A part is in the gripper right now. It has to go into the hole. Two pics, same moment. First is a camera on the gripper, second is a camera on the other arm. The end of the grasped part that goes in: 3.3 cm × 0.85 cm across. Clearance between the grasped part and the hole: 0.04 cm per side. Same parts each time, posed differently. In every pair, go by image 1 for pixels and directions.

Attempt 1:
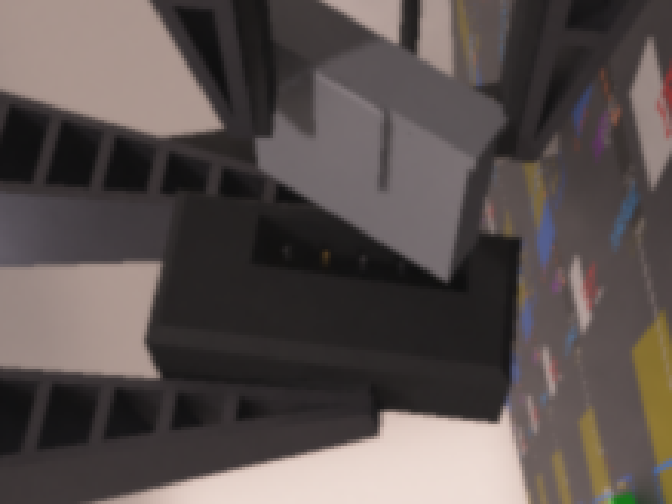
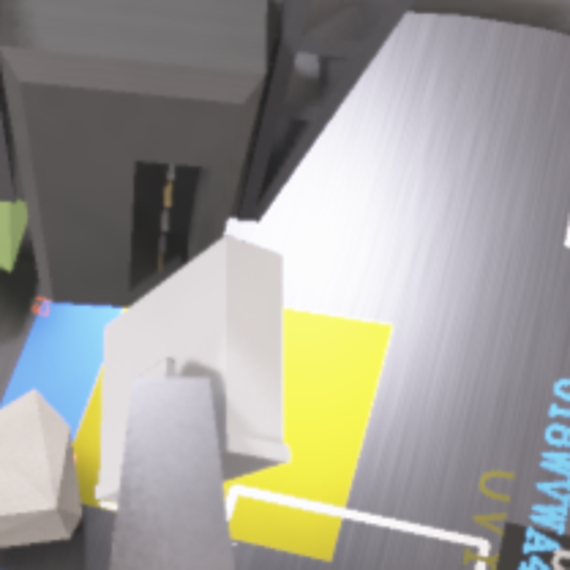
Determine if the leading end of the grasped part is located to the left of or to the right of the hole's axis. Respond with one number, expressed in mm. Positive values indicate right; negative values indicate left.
0.6
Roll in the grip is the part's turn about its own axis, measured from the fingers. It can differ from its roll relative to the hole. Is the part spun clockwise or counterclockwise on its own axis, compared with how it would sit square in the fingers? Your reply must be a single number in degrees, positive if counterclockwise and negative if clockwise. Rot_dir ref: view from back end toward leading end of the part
-31
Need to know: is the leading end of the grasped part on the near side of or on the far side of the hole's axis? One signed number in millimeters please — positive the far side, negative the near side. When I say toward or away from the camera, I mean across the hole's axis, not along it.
3.0
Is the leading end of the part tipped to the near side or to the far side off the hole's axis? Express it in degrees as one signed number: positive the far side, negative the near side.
-1
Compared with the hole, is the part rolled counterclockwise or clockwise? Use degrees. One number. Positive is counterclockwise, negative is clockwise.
-27
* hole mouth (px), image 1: (363, 253)
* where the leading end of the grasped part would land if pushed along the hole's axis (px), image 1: (367, 237)

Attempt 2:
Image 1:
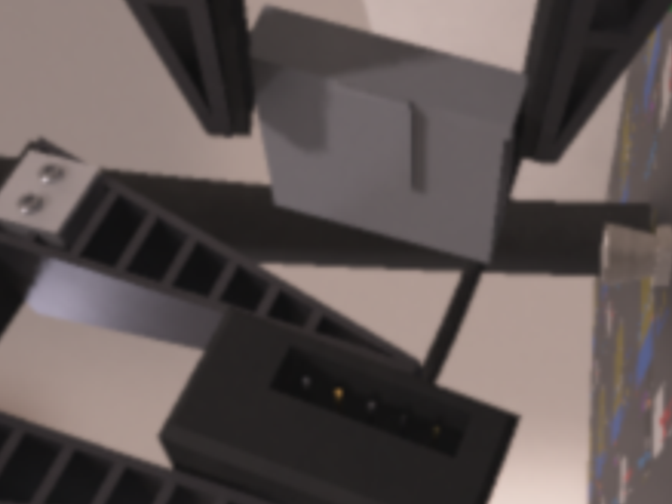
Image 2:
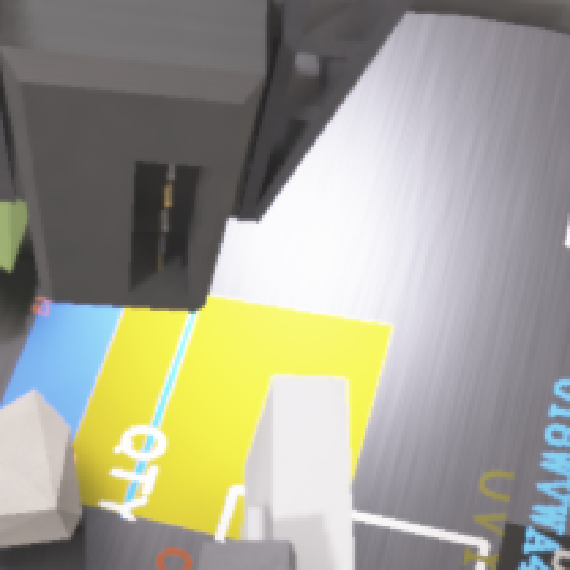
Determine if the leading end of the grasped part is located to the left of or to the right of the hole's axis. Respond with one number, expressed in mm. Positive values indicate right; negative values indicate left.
1.9
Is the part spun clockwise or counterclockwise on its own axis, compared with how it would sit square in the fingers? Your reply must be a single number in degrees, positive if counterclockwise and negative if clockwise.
-16
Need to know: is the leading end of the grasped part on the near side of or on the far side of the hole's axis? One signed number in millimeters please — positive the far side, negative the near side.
17.1
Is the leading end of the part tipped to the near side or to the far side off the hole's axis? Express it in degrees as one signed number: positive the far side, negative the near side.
-1
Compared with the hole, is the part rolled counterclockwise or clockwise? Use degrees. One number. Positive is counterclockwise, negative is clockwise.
4
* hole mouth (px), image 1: (371, 400)
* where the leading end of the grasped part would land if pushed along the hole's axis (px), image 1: (385, 315)

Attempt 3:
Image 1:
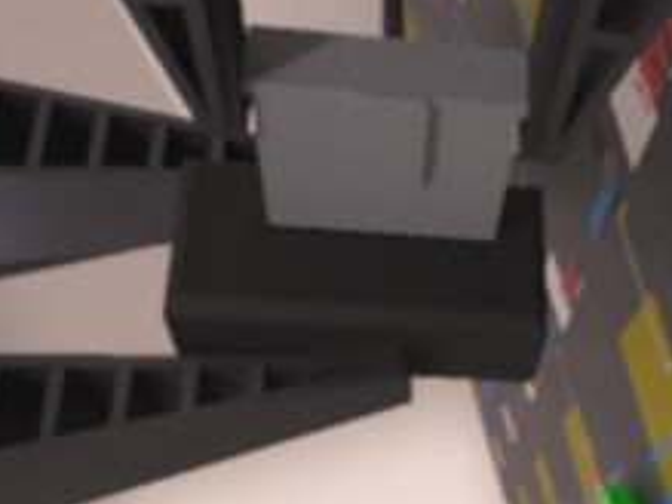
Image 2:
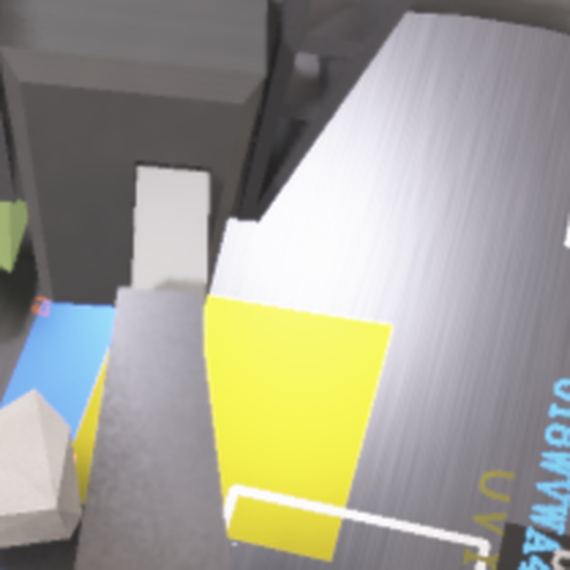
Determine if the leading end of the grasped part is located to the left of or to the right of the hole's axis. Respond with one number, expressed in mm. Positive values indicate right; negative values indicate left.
0.0
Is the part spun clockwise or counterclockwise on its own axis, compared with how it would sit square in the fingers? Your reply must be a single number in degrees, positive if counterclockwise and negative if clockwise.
0
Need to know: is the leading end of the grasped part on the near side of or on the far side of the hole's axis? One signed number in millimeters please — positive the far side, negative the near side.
0.0
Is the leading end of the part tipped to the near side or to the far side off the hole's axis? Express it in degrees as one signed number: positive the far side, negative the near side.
0
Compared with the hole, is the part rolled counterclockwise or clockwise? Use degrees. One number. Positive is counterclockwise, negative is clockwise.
0
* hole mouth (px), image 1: (383, 211)
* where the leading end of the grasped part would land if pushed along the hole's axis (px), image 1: (383, 211)

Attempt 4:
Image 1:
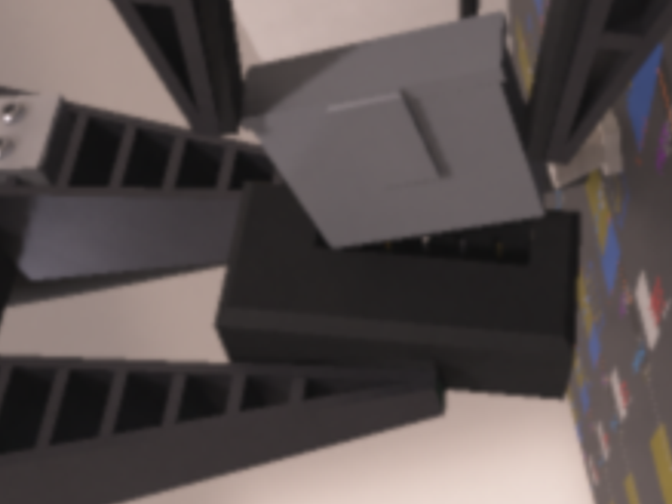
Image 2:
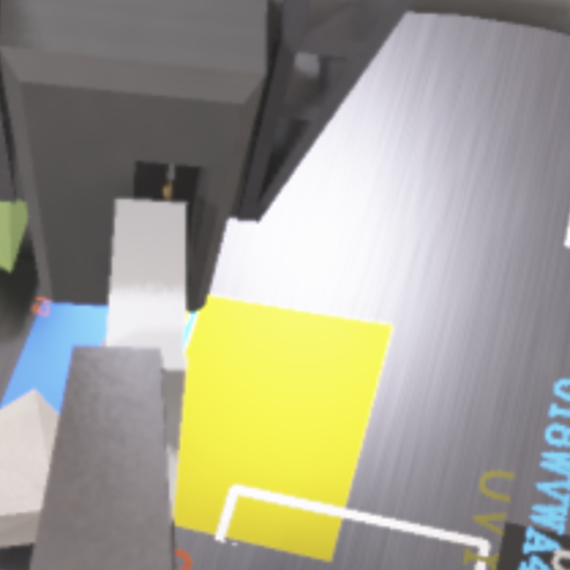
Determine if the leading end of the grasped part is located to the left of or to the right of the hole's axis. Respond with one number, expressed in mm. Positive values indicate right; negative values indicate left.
2.0
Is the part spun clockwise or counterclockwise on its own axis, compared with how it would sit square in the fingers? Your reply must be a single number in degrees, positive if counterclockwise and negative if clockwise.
-3
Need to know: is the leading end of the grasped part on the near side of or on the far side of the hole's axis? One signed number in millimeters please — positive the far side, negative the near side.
-2.1
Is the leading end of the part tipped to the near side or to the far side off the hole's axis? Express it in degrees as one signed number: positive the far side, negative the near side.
-1
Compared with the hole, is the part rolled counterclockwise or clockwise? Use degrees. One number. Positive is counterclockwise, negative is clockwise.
2
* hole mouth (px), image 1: (424, 232)
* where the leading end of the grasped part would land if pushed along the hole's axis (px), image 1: (437, 243)

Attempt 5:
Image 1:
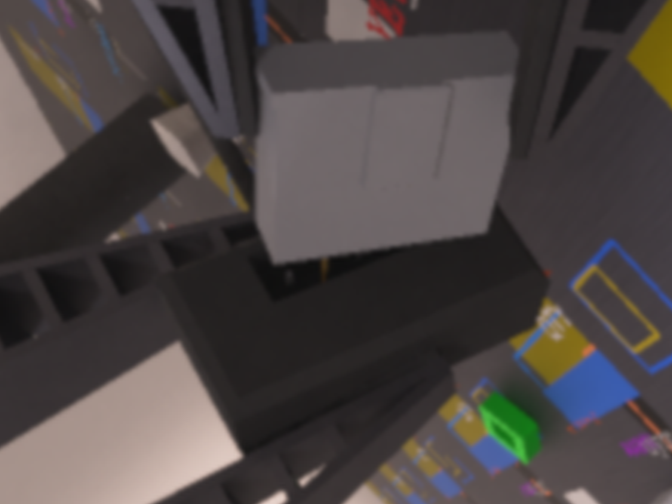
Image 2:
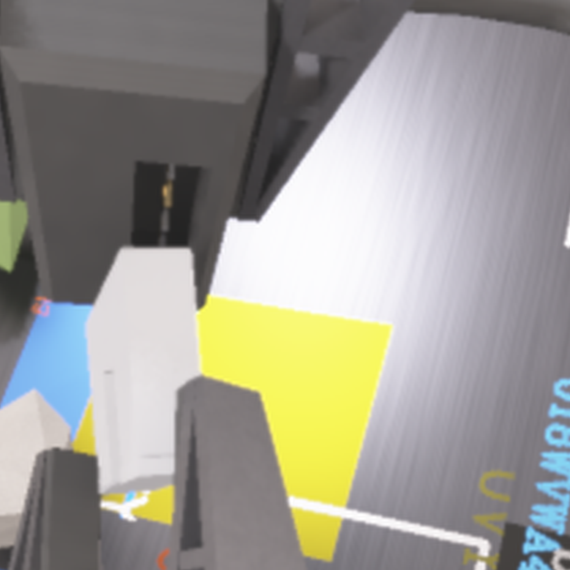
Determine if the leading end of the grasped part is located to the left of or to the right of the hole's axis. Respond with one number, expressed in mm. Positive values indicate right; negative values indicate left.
2.4
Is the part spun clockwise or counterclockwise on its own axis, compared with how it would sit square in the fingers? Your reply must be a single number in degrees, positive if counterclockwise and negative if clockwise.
22
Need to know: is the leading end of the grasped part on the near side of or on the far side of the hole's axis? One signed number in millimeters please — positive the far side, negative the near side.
-3.7
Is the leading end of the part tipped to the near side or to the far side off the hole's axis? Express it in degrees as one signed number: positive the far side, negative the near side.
-11
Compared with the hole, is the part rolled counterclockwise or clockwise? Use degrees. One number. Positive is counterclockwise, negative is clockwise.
-9
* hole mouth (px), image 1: (358, 240)
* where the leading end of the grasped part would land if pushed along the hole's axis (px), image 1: (373, 260)
